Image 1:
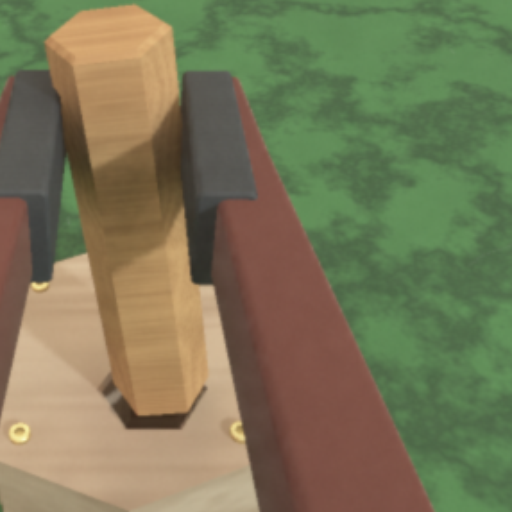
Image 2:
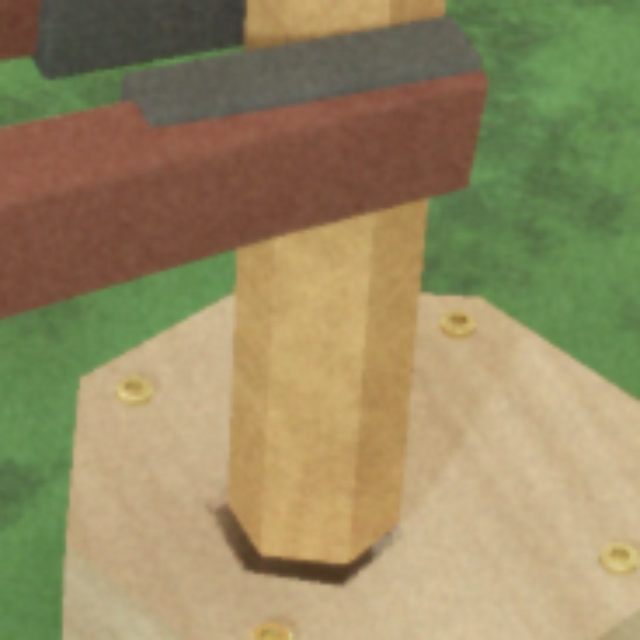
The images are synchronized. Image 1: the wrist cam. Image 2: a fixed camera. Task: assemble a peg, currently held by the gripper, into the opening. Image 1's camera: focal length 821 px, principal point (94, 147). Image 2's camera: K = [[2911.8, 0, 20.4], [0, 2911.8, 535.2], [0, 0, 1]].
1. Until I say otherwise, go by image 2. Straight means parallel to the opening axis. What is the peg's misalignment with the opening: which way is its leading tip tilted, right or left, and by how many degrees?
Right, 3 degrees
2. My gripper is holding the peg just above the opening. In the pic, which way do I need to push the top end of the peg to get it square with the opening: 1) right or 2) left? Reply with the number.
1
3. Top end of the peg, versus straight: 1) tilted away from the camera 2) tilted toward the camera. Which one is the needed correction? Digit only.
2
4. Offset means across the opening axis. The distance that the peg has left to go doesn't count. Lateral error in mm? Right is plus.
0.9 mm
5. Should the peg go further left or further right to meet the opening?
left
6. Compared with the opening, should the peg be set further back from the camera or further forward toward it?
Further back
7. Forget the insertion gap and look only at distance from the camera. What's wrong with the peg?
Too close to the camera.
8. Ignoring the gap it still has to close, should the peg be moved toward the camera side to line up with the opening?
No
